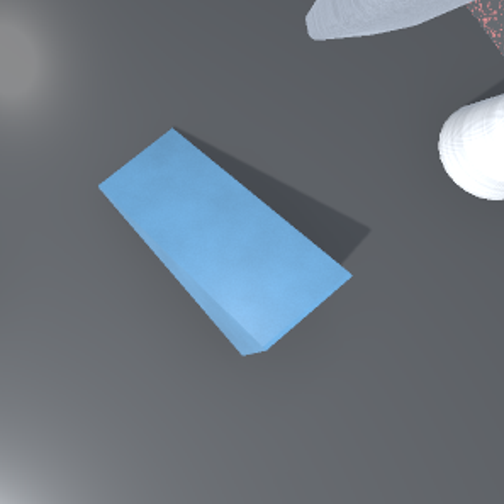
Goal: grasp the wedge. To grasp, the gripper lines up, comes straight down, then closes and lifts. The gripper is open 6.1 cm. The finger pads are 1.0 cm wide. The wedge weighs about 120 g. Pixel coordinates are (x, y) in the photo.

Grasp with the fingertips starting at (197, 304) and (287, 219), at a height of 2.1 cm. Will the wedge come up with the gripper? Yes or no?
Yes
